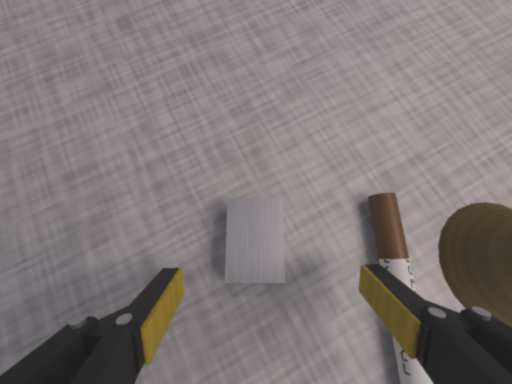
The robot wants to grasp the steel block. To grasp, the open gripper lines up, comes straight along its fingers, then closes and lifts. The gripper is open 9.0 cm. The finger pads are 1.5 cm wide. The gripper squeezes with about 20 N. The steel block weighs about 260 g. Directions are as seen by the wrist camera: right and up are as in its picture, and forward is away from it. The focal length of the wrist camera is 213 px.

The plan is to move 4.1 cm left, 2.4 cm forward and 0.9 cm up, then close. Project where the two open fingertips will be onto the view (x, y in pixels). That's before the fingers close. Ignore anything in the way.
[130, 250] and [275, 248]

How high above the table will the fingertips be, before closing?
0.7 cm

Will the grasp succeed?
No.
